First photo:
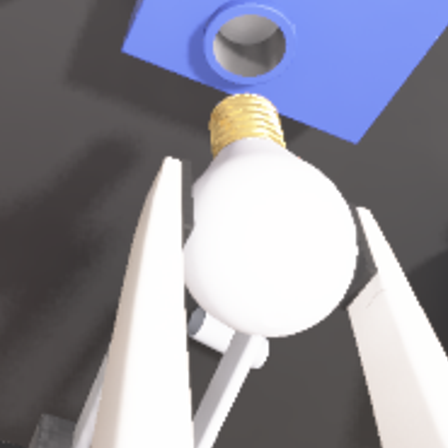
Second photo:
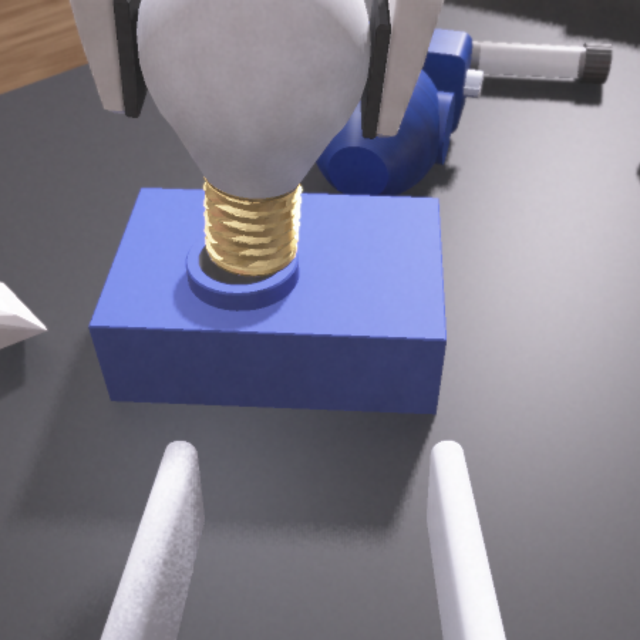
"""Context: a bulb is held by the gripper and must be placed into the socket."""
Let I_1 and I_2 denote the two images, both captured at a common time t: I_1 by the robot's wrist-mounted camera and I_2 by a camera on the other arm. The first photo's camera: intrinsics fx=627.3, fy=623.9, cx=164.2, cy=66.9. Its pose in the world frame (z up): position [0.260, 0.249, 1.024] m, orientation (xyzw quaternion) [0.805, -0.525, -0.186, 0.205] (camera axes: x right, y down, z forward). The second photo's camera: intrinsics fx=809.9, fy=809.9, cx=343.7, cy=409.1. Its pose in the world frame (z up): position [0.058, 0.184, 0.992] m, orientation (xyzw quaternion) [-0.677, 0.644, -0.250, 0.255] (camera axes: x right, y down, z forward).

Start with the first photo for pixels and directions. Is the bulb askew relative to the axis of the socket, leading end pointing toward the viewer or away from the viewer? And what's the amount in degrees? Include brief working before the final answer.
If it were straight, the bulb would be seen about 36° from end-on
It's seen about 39° from end-on
Its rear end leans 39 - 36 = 3° away from the viewer, so its leading end points toward the viewer
So: toward, 3°
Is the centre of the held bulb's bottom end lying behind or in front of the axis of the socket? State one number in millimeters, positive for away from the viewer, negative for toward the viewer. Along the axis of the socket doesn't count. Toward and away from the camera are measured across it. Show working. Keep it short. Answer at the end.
The first photo: leading end at (243, 119), socket at (249, 46)
The second photo: leading end at (251, 250), socket at (242, 257)
Let g be the gap along the axis, d the offset away from the first photo's camera, and s the offset to the right in the first photo
s ≈ -2.3 mm
In the first photo it looks 17.6 mm out along the axis: 0.5 g + 0.87 d + 0.01 s = 17.6
In the second photo it looks 1.1 mm out along the axis: 0.8 g - 0.58 d + 0.18 s = 1.1
Solving: g = 11.7 mm, d = 13.5 mm
So: 13.5
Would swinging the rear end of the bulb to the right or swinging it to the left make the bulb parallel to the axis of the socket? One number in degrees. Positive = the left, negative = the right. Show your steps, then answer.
Leading end at (243, 119)
50 mm back along its center line: (272, 295)
If it were straight, that would be at (249, 287)
The difference has a component of 22.9 px to the right
At about 5.73 px/mm, that's 22.9 / 5.73 = 4.0 mm
Its rear end leans asin(4.0 / 50) = 5° that way, so its leading end points to the left
So: 5
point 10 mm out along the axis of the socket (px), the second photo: (237, 216)
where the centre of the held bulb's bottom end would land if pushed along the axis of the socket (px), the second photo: (256, 299)
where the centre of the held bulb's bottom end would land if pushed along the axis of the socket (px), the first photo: (242, 92)
